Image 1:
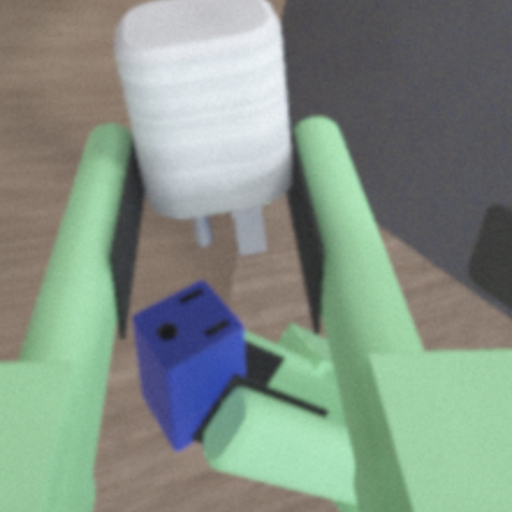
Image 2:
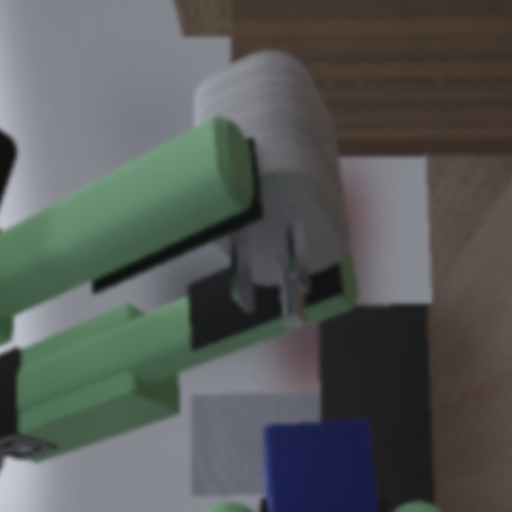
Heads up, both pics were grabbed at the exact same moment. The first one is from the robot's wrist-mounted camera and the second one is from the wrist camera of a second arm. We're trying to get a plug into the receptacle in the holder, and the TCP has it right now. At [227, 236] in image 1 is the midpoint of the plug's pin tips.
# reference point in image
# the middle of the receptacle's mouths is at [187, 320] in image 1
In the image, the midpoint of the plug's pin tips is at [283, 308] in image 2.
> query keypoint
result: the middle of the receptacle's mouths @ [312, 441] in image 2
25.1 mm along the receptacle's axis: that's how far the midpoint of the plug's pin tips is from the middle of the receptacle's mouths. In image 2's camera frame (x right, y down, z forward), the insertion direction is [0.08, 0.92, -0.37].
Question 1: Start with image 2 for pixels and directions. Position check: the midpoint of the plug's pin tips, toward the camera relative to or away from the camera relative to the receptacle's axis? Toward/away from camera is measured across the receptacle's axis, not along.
toward
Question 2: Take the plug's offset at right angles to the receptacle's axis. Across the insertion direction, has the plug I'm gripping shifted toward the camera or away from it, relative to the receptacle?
It has shifted toward the camera.
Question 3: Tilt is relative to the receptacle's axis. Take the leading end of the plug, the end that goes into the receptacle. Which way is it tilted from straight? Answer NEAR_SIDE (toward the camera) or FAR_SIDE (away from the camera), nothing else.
NEAR_SIDE
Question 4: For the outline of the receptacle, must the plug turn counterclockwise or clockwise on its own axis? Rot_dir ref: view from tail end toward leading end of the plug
counterclockwise
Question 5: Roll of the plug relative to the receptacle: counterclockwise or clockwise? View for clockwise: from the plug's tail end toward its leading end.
clockwise
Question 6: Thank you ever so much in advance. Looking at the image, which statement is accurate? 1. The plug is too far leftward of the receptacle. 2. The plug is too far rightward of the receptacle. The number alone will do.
1
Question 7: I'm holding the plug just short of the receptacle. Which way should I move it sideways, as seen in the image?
Right.
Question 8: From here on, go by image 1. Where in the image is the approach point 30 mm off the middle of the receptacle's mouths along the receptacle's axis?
[179, 226]
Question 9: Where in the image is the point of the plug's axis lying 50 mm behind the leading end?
[199, 54]
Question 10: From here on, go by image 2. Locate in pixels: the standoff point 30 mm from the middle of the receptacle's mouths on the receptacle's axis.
[301, 312]
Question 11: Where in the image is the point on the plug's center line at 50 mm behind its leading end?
[267, 136]
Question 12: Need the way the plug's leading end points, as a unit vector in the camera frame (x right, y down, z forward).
[0.09, 0.88, -0.47]
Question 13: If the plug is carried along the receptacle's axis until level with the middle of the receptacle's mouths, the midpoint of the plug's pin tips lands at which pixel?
[291, 424]
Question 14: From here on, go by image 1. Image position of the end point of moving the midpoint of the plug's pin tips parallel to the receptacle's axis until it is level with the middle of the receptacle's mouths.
[230, 313]
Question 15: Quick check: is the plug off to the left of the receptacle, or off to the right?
It's off to the right.
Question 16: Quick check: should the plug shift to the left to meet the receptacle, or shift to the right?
It should shift to the left.
